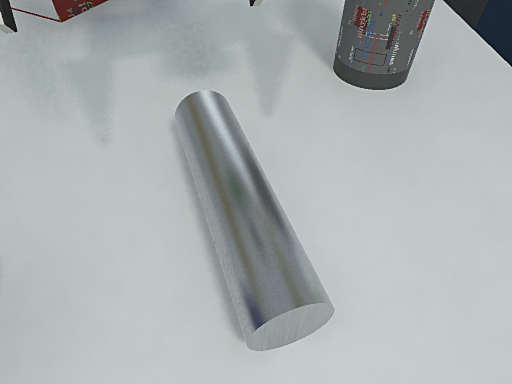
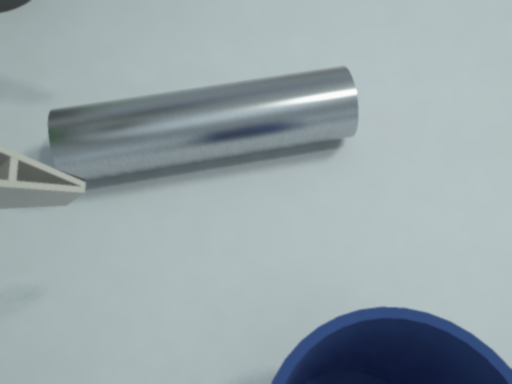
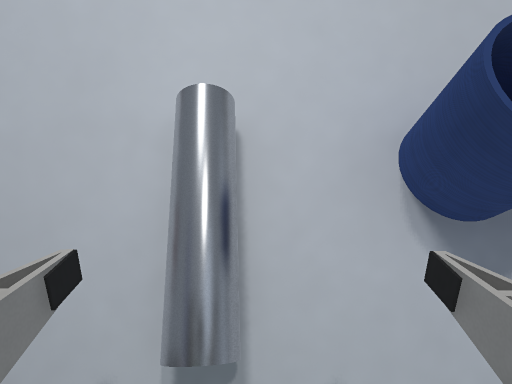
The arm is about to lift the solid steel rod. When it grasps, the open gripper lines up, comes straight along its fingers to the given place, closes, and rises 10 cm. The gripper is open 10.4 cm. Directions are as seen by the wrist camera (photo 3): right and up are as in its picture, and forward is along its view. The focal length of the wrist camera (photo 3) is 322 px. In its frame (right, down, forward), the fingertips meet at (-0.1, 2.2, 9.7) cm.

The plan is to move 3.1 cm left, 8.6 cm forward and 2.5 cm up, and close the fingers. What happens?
It slips out of the fingers as they lift.

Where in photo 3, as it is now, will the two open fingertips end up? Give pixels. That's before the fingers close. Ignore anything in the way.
(108, 187) and (292, 188)
